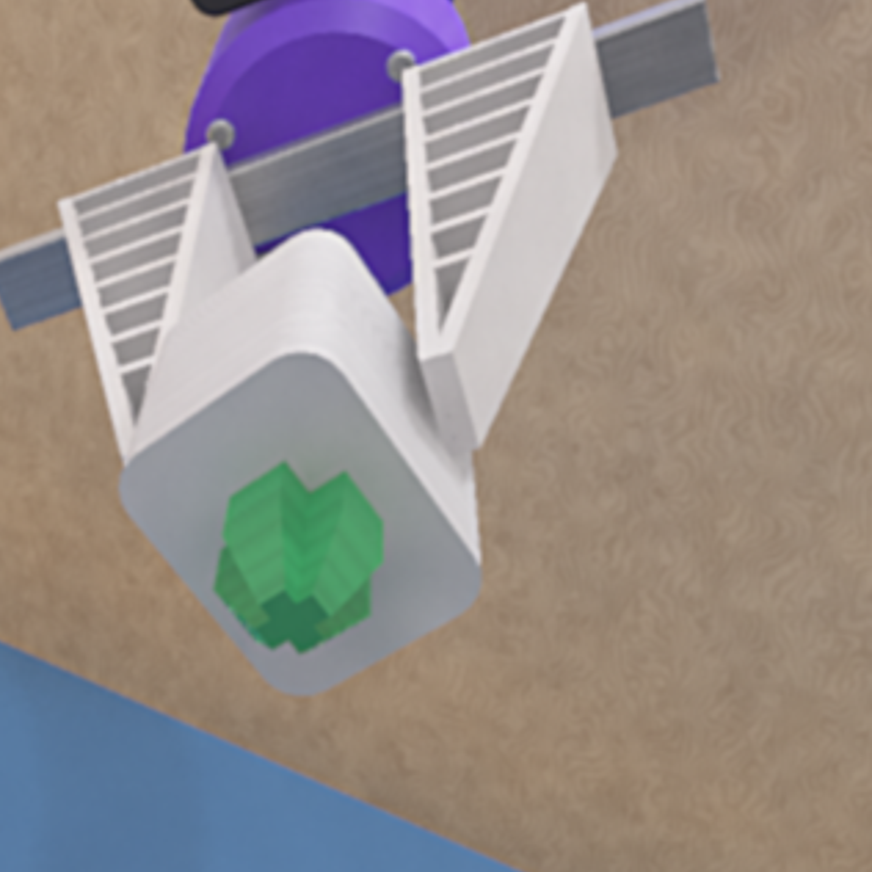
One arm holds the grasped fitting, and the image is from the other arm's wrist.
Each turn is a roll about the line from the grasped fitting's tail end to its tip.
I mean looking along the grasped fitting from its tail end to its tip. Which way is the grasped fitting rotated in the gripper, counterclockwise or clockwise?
clockwise
